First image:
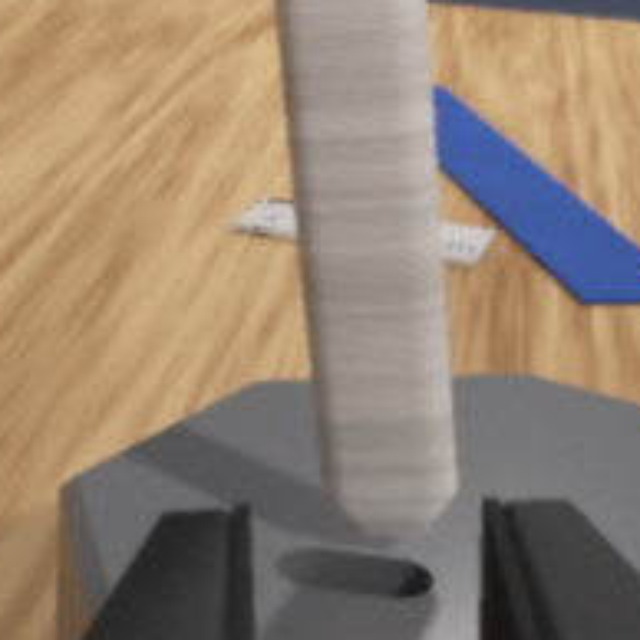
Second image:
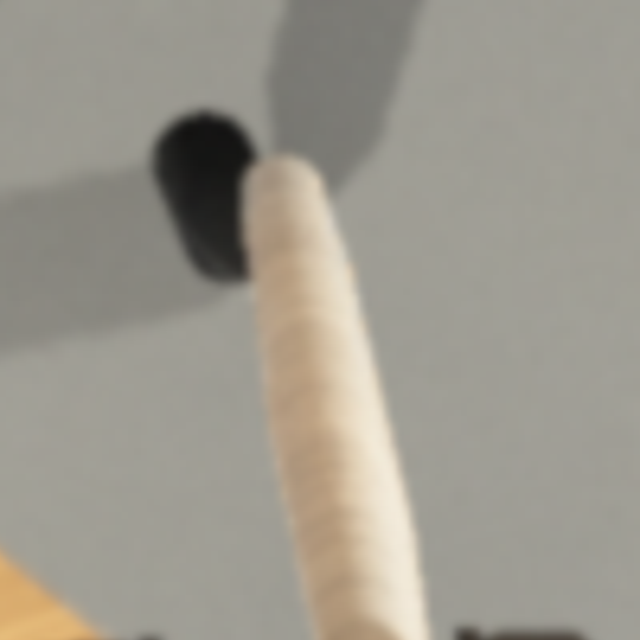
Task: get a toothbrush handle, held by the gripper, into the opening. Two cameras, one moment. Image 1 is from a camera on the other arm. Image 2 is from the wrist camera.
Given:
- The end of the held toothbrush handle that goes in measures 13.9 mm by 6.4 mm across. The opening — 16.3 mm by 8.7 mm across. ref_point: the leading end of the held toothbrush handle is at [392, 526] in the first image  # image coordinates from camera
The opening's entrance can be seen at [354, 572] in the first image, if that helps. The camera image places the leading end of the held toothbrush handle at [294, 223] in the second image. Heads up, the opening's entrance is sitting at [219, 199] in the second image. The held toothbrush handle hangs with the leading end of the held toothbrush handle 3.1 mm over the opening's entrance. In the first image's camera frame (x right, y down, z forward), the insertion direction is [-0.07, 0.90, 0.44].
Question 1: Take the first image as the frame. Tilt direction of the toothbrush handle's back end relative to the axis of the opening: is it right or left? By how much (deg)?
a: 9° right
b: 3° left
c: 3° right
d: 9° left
d
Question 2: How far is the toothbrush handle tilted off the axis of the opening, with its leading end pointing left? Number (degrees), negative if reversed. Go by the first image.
-9
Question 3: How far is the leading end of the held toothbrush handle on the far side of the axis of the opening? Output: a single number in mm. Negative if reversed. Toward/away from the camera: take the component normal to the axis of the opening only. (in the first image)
5.0
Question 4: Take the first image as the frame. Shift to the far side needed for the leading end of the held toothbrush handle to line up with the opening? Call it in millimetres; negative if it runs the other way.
-5.0
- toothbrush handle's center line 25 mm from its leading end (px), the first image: [373, 295]
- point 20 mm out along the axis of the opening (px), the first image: [371, 390]
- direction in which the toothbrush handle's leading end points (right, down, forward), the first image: [0.09, 0.90, 0.42]
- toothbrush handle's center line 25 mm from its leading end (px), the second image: [312, 322]
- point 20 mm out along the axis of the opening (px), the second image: [241, 310]
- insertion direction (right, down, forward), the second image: [-0.09, -0.57, 0.82]
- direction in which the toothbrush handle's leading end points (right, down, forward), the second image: [-0.03, -0.44, 0.90]
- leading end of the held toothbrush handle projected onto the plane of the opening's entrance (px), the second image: [290, 207]
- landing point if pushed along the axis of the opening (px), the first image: [389, 553]
